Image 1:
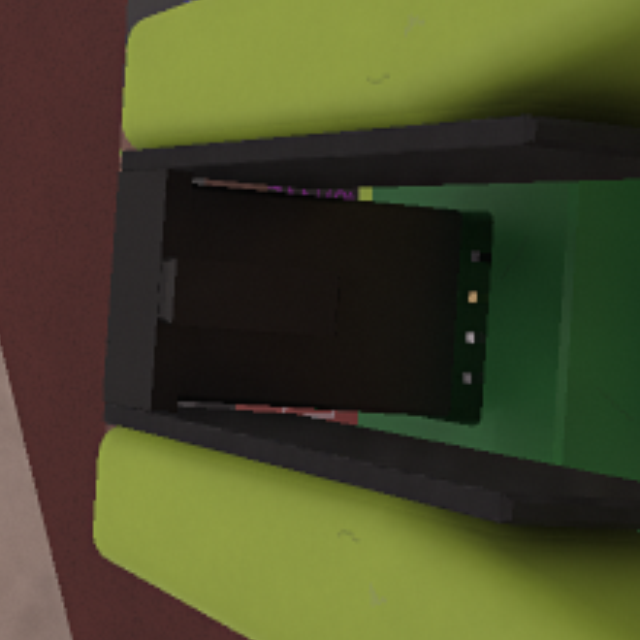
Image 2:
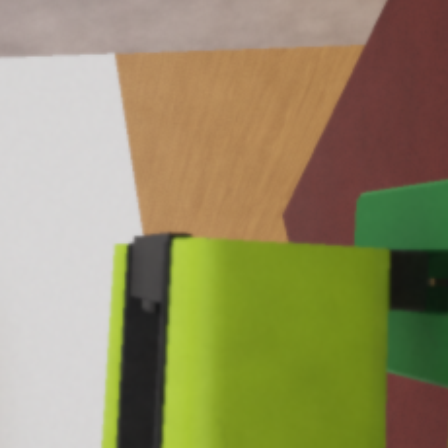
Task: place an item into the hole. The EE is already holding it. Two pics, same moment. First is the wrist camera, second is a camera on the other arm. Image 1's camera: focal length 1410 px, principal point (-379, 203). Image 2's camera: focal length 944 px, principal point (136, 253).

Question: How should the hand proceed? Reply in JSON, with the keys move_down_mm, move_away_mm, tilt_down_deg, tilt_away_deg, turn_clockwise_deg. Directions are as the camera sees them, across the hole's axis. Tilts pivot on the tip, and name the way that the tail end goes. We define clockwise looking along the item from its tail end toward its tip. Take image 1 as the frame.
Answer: {"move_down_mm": 0.2, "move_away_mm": 0.0, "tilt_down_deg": 0, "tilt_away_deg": 0, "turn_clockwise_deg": 0}
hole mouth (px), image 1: (454, 316)
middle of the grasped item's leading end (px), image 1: (430, 311)
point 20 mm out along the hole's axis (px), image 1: (214, 296)
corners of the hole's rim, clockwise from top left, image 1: (429, 211), (494, 210), (480, 427), (416, 416)
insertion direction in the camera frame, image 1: [0.97, 0.09, 0.21]
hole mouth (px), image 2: (410, 280)
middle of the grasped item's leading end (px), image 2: (391, 279)
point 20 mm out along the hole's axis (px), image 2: (213, 270)
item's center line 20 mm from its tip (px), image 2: (192, 269)
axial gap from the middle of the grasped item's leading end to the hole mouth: 2.1 mm
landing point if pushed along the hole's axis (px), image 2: (411, 280)
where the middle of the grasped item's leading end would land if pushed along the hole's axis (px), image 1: (454, 313)
